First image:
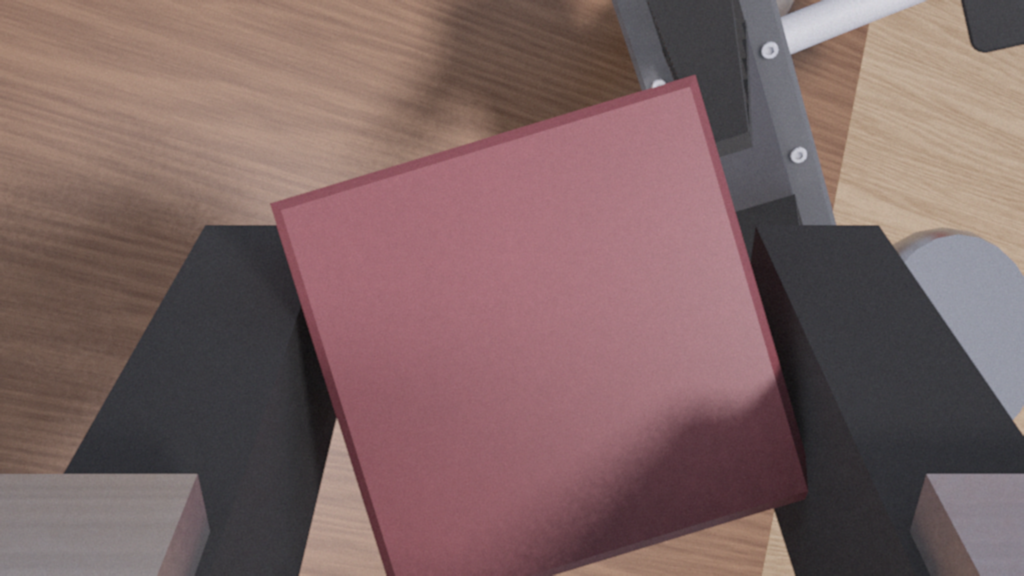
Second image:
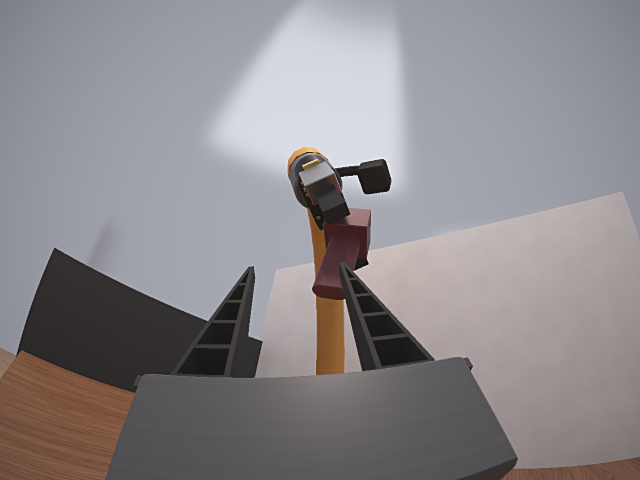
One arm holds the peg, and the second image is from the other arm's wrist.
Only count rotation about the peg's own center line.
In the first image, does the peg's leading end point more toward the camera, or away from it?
Away
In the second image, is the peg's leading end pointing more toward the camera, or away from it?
Toward
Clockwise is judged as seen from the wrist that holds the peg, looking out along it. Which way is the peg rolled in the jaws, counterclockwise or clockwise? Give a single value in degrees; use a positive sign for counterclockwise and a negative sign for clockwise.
17
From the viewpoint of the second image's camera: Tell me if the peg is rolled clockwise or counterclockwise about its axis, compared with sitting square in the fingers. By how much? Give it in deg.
Clockwise, 17 degrees
